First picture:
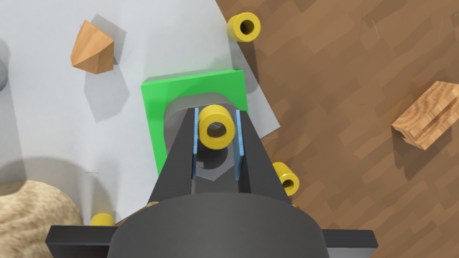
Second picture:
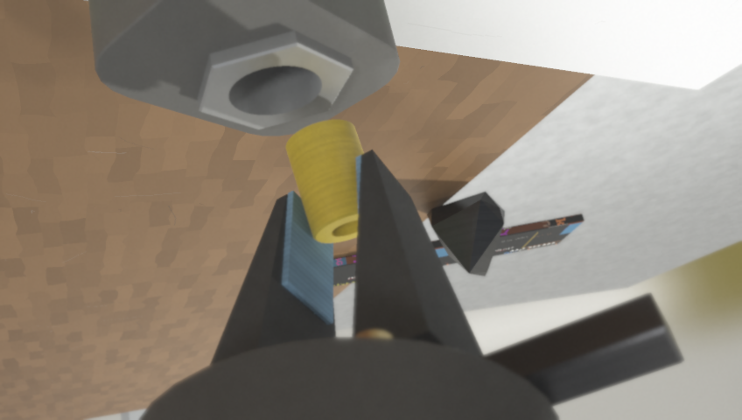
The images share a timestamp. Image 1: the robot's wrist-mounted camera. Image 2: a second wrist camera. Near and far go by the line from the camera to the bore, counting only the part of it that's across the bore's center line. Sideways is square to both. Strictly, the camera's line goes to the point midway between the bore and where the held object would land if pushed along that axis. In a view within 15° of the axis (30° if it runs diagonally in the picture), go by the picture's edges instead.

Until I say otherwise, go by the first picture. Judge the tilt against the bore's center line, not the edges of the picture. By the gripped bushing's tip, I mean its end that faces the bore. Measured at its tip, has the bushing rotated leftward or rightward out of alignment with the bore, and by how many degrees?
Rightward, 4°

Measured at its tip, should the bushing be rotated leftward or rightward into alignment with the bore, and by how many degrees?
Leftward, 4°

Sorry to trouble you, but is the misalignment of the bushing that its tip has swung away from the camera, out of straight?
Yes

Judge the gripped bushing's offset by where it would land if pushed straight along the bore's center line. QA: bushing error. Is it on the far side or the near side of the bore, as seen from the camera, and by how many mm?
Near side, 14.1 mm

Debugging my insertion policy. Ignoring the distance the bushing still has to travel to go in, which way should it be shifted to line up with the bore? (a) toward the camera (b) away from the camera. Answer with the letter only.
b

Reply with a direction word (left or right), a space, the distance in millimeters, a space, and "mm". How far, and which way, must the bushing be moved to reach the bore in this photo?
left 8.0 mm

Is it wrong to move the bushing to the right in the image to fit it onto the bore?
Yes
